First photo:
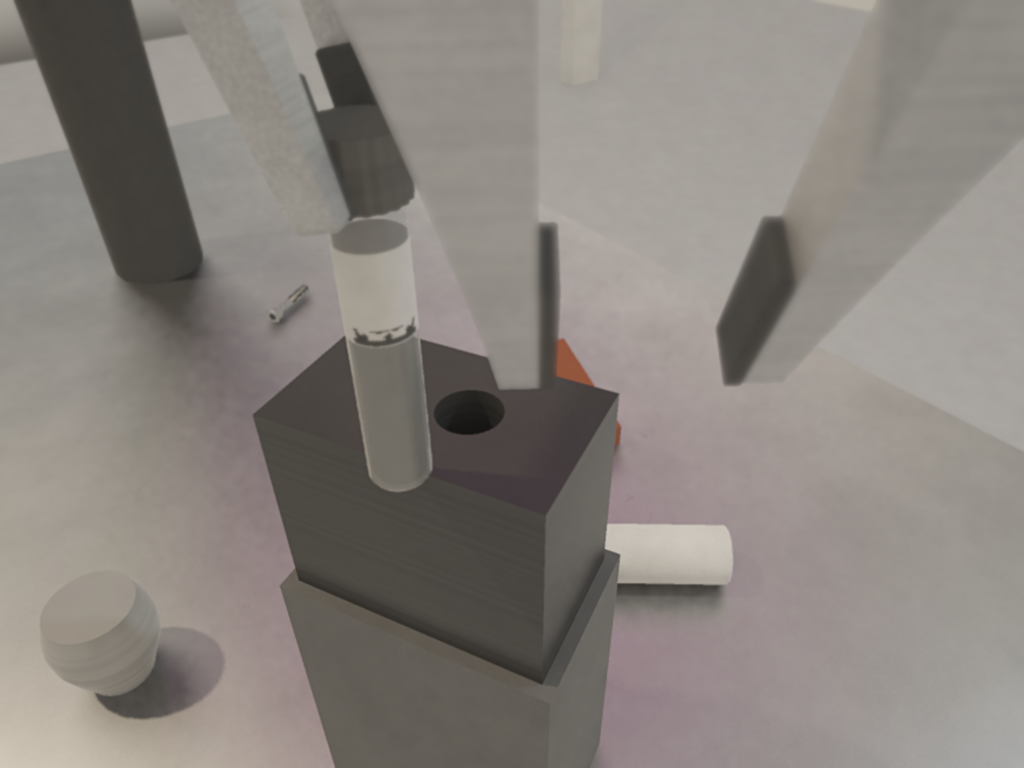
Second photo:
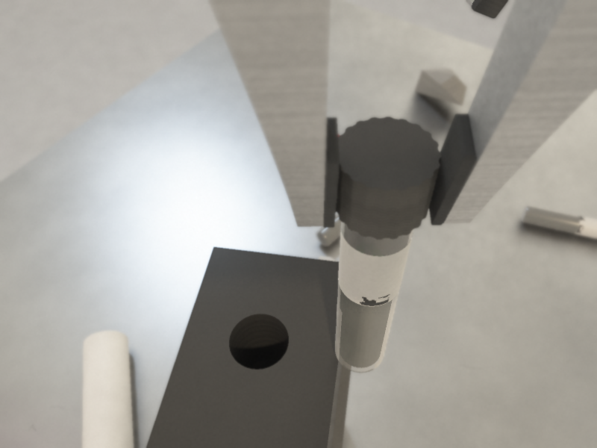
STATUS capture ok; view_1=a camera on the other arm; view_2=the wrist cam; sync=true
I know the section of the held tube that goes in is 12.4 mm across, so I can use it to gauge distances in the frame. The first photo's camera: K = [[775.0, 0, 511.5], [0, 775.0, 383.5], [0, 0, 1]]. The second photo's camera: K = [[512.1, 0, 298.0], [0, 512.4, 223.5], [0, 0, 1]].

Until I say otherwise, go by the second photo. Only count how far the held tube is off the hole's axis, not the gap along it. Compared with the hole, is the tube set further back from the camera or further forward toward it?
Further forward
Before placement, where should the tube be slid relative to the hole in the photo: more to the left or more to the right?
It should be slid more to the left.
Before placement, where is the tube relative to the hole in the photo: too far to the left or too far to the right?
It's too far to the right.
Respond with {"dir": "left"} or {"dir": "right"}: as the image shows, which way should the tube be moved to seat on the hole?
{"dir": "left"}
